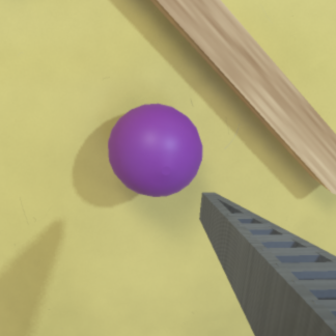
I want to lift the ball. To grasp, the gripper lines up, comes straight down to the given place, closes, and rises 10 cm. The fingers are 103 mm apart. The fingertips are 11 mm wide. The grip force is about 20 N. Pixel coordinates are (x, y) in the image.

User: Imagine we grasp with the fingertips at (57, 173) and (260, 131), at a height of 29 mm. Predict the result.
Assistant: It's held firmly, and lifts cleanly.
